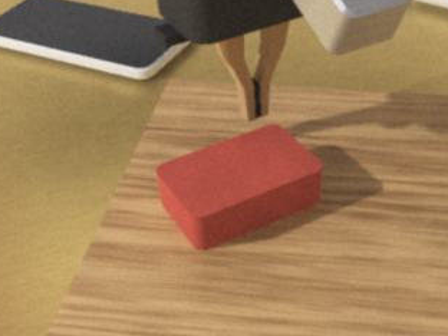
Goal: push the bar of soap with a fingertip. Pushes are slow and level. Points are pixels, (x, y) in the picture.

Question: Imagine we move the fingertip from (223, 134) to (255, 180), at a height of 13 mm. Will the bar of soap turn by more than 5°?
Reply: Yes.
